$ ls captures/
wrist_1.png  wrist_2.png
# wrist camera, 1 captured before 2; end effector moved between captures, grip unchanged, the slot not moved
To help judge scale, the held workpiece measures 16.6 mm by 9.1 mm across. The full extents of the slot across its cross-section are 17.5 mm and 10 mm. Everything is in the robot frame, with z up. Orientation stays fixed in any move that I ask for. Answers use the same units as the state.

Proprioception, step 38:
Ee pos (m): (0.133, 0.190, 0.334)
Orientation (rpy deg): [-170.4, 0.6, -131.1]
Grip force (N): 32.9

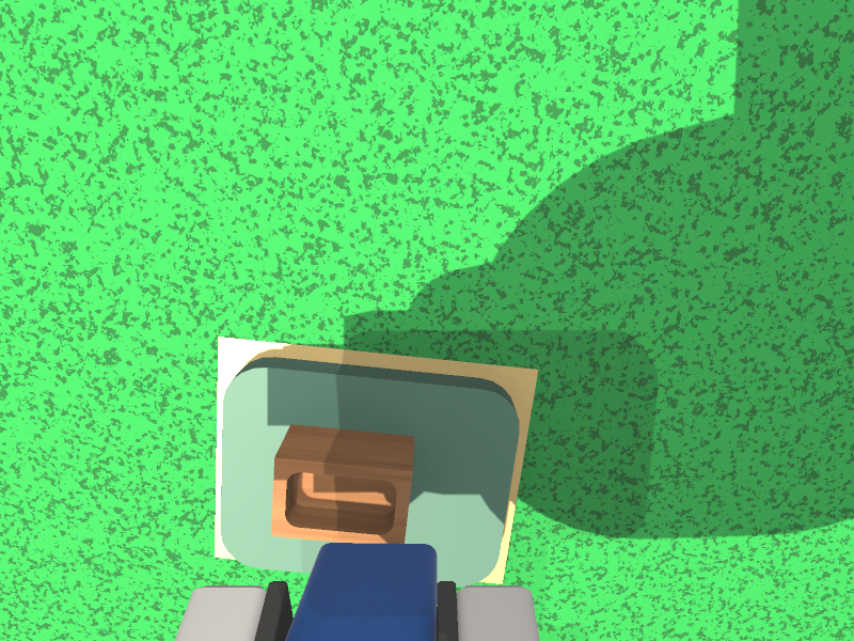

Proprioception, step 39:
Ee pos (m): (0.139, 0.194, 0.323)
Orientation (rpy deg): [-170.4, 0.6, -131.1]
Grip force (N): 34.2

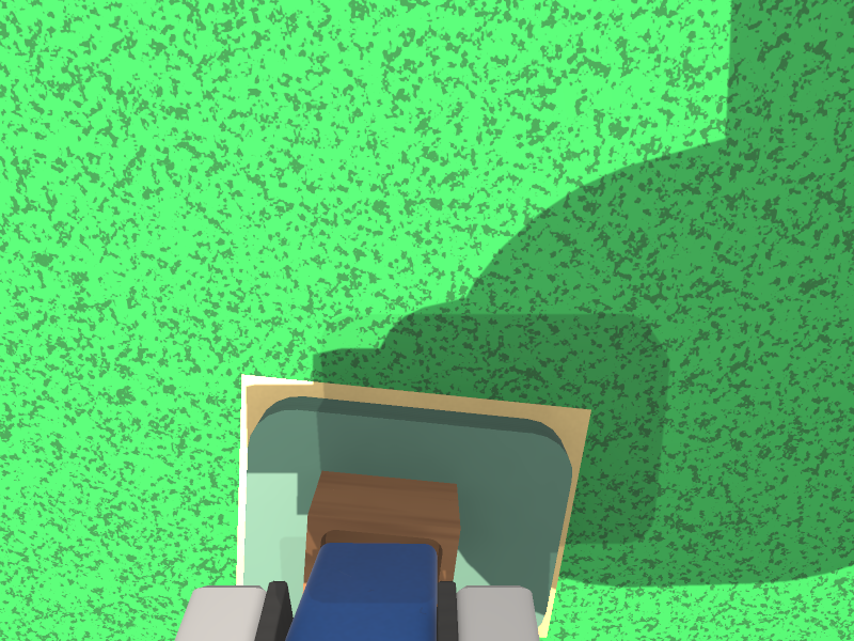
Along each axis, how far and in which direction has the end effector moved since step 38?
(0.006, 0.004, -0.011)
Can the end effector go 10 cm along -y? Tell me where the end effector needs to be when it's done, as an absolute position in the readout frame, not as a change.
(0.139, 0.094, 0.323)
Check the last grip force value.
34.2 N
